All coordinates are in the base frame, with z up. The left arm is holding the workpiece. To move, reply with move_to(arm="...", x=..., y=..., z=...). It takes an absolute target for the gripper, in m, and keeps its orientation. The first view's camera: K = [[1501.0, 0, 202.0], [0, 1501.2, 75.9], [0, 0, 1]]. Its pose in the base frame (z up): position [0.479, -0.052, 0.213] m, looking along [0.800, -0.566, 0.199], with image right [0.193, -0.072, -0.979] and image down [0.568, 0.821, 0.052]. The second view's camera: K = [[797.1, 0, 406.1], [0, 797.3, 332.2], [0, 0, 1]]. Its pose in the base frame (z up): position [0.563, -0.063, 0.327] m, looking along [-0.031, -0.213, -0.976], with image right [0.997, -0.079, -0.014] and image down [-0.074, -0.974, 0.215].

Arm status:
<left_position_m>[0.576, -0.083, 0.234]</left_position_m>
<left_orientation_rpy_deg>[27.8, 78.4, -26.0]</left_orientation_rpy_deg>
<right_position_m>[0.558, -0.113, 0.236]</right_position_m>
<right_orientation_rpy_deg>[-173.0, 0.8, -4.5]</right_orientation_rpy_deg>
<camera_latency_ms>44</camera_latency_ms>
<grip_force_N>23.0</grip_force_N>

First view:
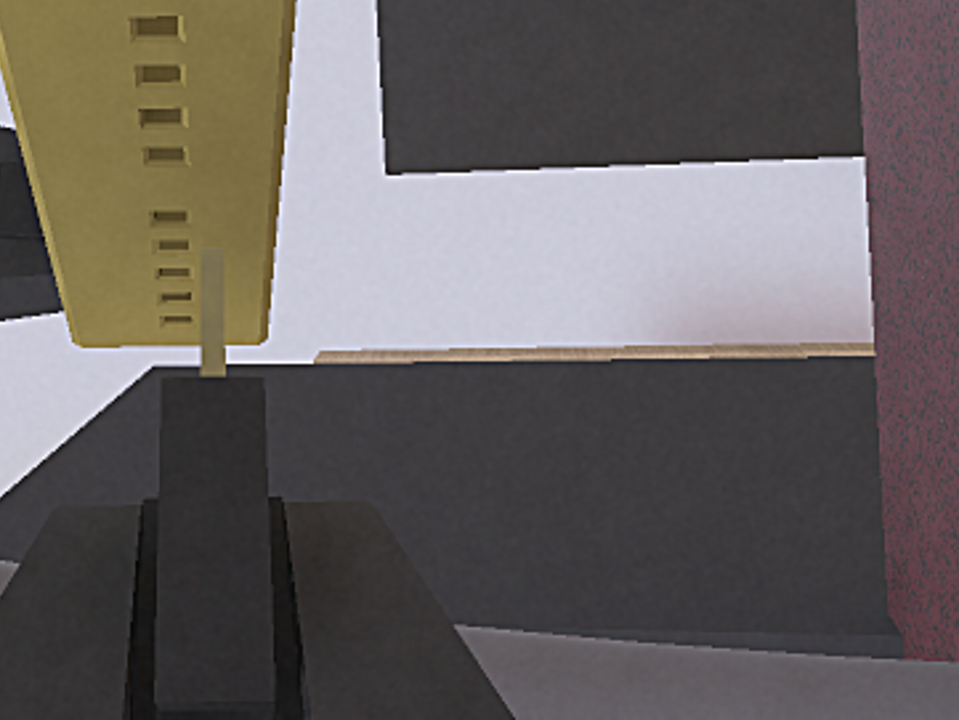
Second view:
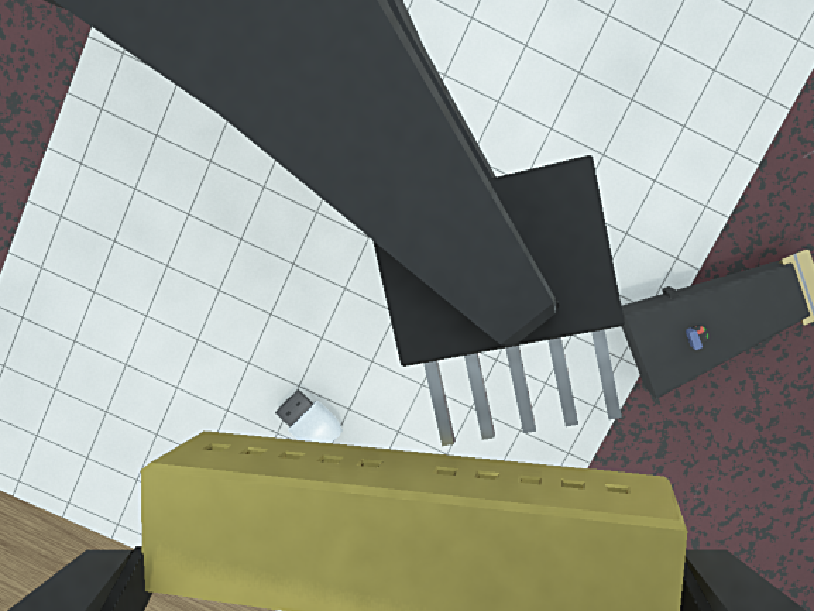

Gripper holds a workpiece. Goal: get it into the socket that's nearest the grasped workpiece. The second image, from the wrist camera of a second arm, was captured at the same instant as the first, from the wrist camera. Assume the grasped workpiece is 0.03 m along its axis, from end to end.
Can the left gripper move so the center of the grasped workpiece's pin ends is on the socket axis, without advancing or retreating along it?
move_to(arm="left", x=0.576, y=-0.083, z=0.237)
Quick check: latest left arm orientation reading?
[27.8, 78.4, -26.0]
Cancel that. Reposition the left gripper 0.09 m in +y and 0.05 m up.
move_to(arm="left", x=0.576, y=0.007, z=0.284)
